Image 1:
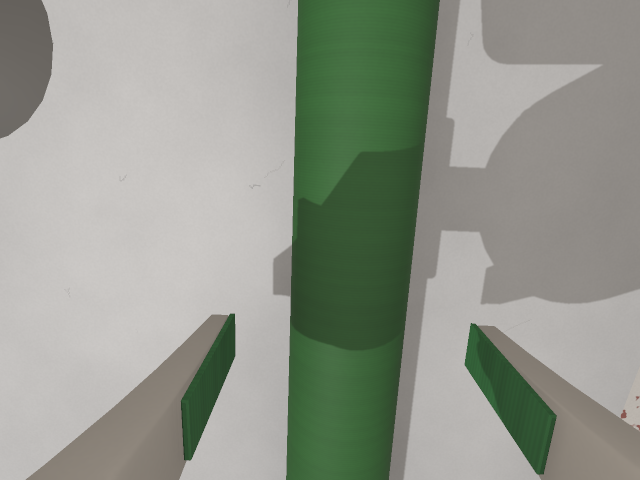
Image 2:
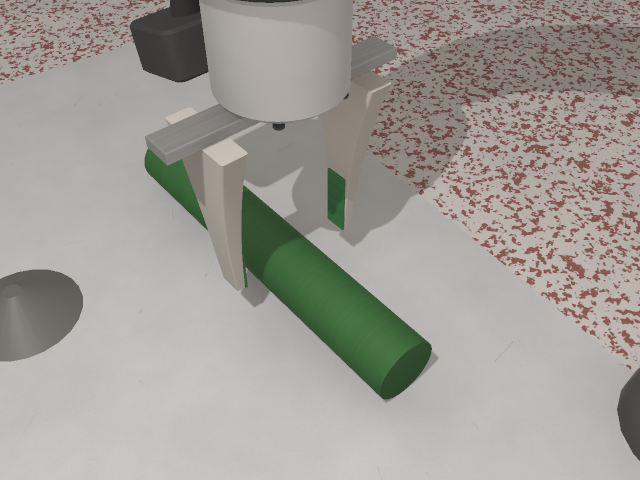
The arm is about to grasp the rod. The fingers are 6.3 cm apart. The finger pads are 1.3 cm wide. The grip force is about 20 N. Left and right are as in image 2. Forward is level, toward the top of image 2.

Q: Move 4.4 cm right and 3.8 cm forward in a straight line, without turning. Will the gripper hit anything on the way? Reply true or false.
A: true
